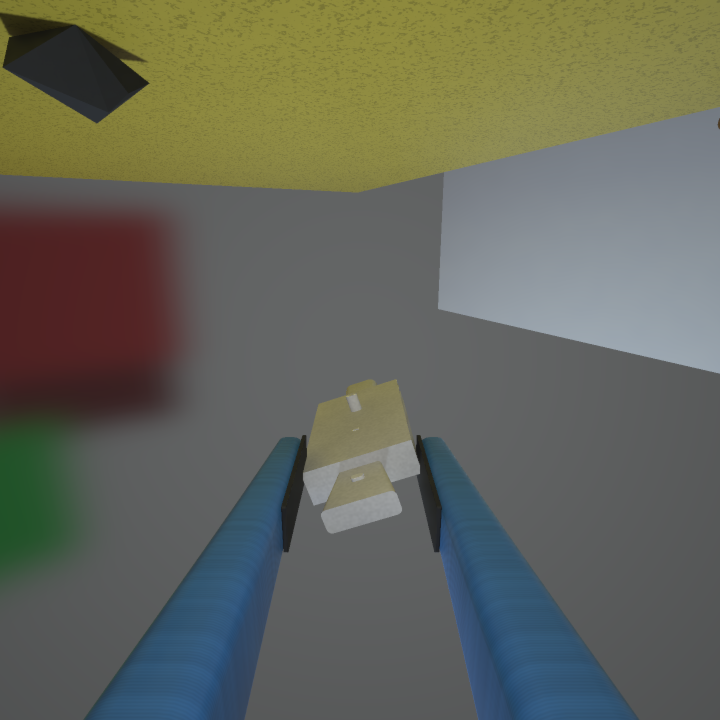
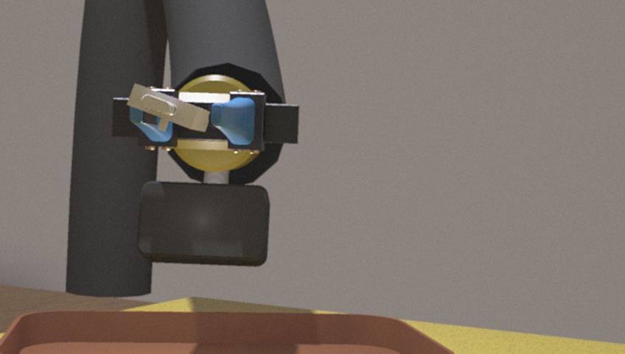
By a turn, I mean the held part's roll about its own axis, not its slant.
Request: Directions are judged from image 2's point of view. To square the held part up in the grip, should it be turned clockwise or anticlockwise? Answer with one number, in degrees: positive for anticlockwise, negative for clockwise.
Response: +18.7
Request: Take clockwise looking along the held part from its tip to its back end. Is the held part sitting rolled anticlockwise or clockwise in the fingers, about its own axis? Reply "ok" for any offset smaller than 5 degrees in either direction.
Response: Clockwise
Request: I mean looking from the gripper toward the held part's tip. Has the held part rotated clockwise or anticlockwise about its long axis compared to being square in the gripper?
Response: Anticlockwise
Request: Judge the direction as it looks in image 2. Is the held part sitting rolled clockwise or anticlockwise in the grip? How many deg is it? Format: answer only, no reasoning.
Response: Clockwise, 18.7 degrees
